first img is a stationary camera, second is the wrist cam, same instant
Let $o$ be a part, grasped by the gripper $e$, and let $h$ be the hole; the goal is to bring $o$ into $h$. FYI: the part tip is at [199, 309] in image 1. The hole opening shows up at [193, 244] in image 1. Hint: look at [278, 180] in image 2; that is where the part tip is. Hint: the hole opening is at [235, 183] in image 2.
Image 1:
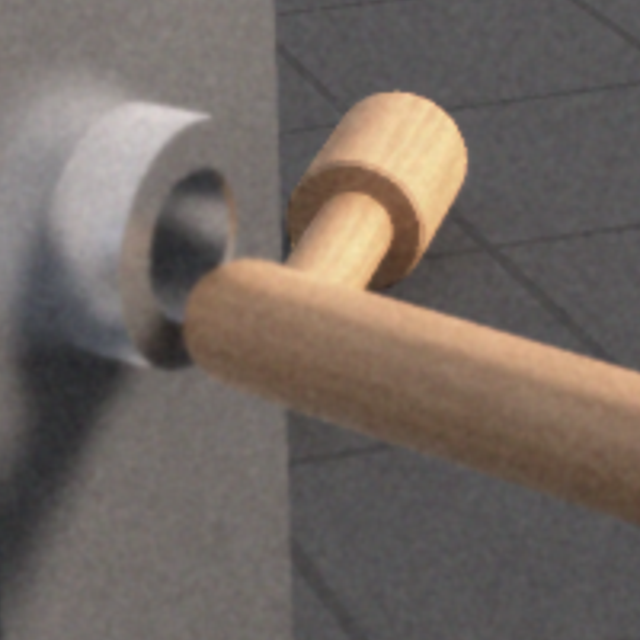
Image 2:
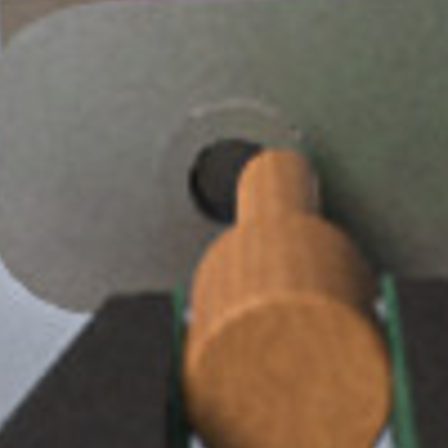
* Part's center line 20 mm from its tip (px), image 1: [457, 391]
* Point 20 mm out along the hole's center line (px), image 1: [473, 308]
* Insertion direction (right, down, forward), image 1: [-0.81, -0.13, 0.57]
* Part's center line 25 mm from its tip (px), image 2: [281, 247]
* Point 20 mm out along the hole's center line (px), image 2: [230, 211]
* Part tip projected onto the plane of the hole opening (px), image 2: [278, 180]
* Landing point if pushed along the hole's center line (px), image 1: [196, 309]
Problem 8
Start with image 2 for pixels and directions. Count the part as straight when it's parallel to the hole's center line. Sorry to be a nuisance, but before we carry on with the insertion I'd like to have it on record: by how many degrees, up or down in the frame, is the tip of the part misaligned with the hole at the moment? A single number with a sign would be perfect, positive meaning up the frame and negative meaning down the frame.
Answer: +7°
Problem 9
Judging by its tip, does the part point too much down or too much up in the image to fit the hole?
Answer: up
